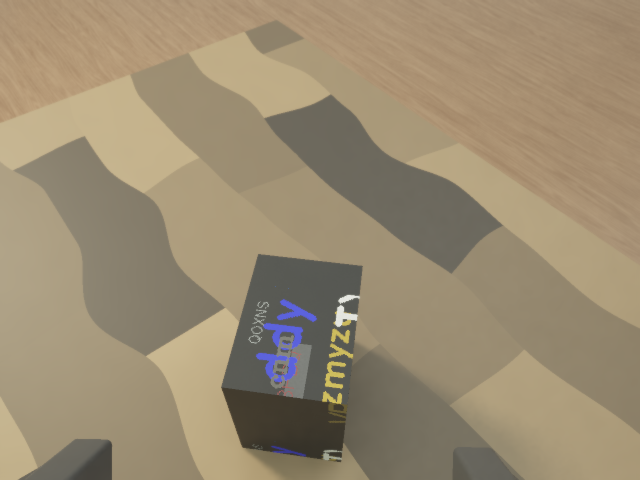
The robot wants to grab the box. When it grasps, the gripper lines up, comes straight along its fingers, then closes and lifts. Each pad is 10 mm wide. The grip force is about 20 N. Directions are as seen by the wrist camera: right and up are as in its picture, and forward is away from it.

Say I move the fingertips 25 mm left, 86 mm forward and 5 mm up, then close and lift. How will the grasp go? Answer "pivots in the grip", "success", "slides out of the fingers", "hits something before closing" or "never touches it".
hits something before closing

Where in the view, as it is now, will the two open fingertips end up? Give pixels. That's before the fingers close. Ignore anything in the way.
(135, 363) and (337, 367)

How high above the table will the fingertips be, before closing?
50 mm

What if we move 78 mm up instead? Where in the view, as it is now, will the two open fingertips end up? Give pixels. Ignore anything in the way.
(112, 151) and (452, 156)

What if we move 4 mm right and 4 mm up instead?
(126, 450) and (466, 457)
